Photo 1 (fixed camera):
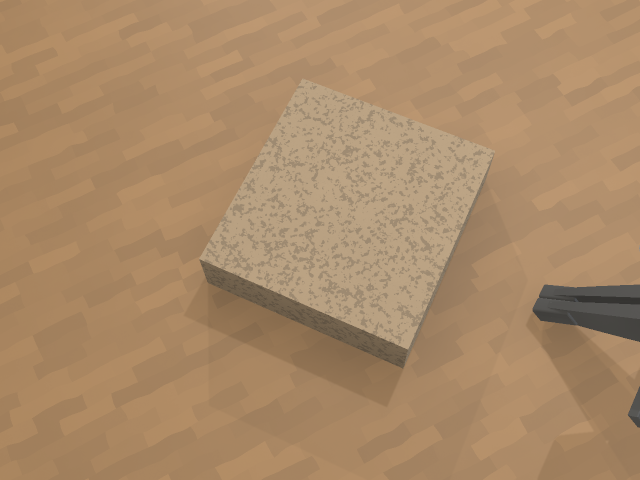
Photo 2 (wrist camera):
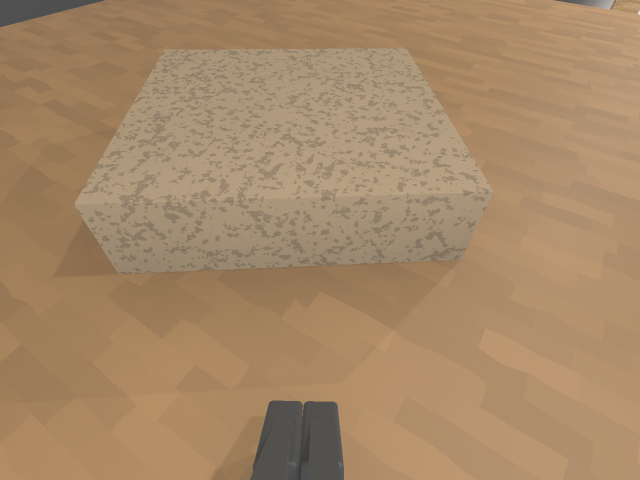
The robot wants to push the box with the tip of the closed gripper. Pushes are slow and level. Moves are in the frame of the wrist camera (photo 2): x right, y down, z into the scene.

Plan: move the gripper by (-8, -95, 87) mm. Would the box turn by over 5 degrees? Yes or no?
No
